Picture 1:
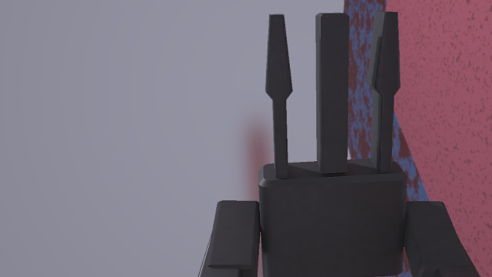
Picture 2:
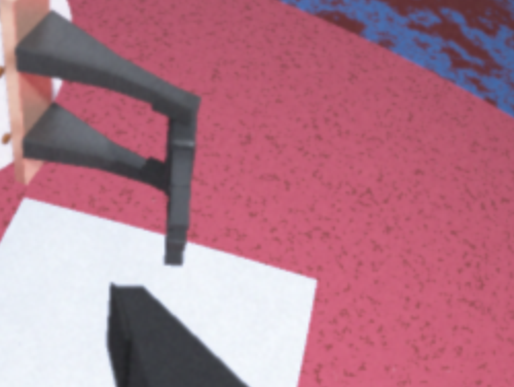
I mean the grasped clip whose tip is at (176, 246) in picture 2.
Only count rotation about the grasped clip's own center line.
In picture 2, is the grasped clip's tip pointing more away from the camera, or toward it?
toward
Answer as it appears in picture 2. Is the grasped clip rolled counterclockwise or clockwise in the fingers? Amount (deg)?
4 degrees counterclockwise
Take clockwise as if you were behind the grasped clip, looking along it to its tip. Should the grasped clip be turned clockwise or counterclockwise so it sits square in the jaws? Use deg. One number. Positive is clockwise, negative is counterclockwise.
-4
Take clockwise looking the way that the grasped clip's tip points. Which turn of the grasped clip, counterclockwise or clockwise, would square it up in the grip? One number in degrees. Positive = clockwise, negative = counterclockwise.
-4
